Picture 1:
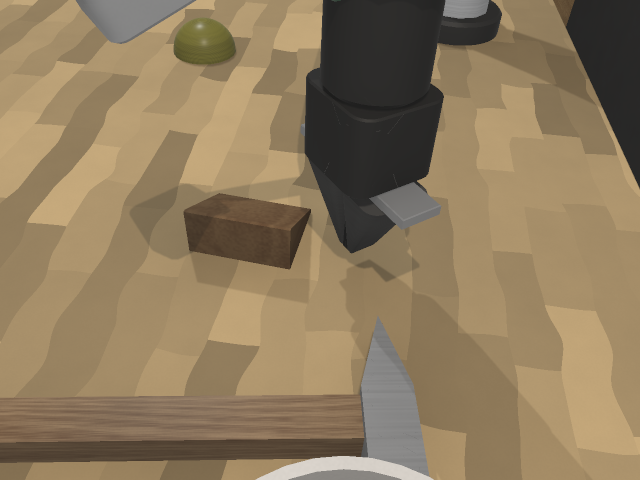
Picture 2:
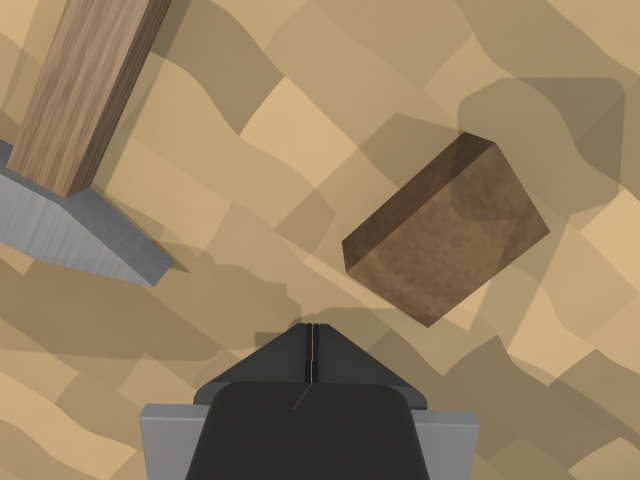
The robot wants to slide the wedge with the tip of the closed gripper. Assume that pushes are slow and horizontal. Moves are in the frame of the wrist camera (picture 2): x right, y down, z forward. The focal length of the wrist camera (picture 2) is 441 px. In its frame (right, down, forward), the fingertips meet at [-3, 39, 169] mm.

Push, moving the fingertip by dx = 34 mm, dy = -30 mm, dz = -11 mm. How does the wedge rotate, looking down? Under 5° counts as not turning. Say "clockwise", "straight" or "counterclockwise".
straight
